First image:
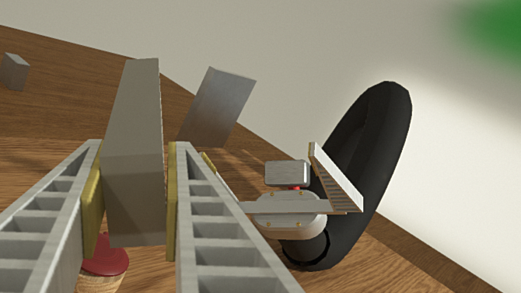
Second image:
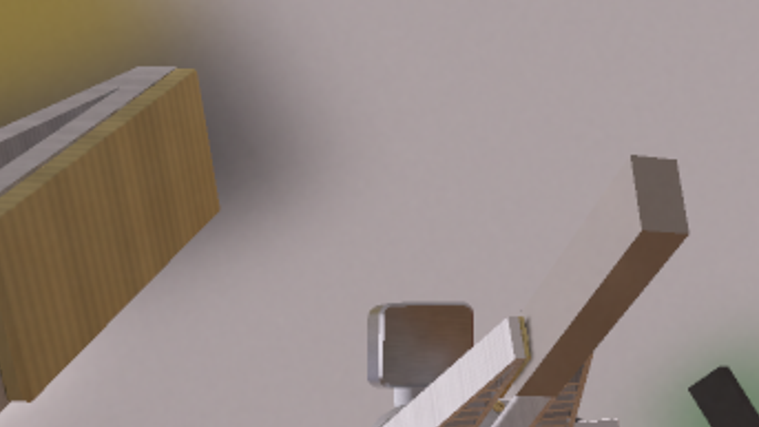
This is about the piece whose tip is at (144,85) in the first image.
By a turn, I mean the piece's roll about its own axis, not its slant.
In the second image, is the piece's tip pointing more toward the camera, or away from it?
Toward

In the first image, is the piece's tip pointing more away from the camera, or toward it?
Away

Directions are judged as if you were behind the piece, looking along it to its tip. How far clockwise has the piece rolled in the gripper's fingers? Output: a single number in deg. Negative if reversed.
-4.8

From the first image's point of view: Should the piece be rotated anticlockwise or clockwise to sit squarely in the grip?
Clockwise

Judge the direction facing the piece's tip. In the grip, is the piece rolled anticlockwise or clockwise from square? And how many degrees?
Clockwise, 4.8 degrees
